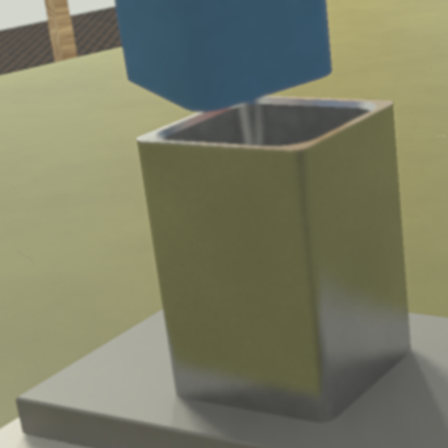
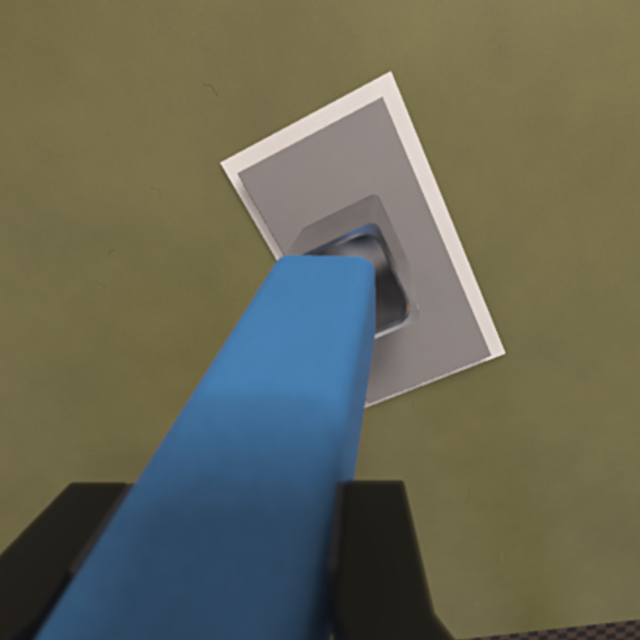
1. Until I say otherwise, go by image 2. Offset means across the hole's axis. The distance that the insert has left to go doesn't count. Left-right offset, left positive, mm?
6.0 mm

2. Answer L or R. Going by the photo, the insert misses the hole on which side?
L

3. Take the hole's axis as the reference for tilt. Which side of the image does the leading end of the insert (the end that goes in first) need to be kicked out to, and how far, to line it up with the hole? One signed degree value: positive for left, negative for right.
2°

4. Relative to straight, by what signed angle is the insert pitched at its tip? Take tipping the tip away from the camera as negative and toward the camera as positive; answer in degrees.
+8°

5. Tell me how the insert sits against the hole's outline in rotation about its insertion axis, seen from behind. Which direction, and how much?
Clockwise, 25 degrees

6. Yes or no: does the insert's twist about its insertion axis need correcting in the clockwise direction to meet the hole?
No
